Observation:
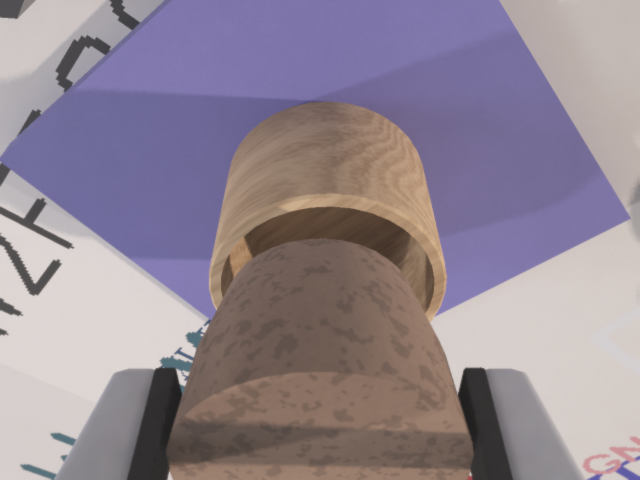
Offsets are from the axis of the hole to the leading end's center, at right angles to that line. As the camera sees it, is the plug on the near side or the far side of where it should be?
the near side

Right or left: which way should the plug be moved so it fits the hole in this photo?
right

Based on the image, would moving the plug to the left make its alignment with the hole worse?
Yes
